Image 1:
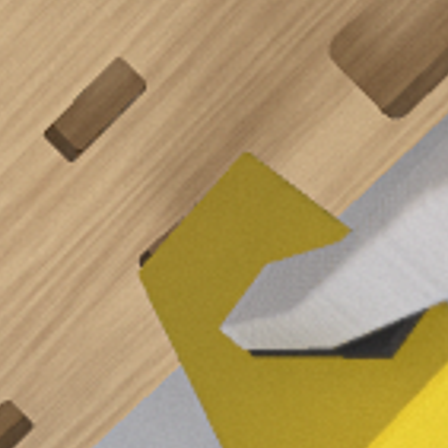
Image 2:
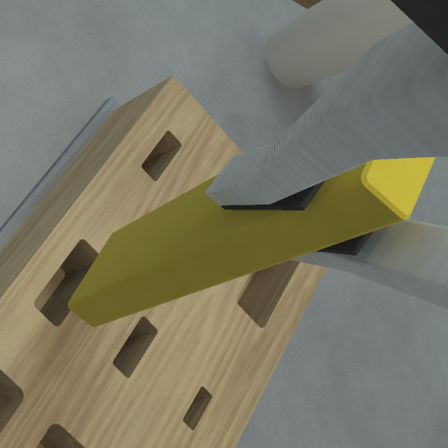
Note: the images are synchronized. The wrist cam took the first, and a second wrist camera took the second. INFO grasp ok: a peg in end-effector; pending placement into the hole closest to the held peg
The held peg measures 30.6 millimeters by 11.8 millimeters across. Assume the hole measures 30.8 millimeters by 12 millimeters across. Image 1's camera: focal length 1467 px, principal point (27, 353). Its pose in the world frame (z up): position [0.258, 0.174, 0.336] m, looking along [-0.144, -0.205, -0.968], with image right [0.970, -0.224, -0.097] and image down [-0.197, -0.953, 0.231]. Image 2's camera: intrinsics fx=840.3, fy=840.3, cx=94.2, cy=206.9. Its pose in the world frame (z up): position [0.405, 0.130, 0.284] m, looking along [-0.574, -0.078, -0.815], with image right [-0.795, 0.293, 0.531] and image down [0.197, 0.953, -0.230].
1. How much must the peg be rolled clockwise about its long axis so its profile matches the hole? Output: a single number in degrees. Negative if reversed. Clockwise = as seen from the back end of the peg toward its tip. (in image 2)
4
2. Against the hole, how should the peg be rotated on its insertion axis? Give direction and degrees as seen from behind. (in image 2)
Clockwise 4°
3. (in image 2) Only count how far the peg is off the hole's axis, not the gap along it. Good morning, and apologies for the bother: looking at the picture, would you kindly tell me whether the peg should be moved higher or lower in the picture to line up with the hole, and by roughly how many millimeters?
Higher, by 2.3 mm
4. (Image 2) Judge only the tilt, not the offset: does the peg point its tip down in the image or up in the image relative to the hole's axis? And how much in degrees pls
Down, 4 degrees
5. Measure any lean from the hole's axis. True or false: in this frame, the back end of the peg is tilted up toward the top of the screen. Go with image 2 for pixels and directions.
True
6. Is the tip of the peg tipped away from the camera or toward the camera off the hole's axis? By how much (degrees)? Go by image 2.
Away, 7 degrees
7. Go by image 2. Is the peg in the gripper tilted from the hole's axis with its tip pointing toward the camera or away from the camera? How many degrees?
Away, 7 degrees
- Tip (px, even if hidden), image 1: (212, 232)
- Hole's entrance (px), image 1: (212, 228)
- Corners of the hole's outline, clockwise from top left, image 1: (135, 261), (248, 151), (290, 195), (177, 303)
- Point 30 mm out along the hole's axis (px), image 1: (216, 253)
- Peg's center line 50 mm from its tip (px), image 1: (264, 294)
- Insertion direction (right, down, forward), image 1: [0.10, -0.23, 0.97]
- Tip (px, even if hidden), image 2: (104, 278)
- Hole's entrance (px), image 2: (70, 281)
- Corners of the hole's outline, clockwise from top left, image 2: (82, 236), (105, 261), (57, 328), (32, 304)
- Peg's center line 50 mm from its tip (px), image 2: (185, 241)
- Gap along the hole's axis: 19.7 mm
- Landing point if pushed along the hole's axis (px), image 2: (72, 288)
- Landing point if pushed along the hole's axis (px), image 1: (210, 217)
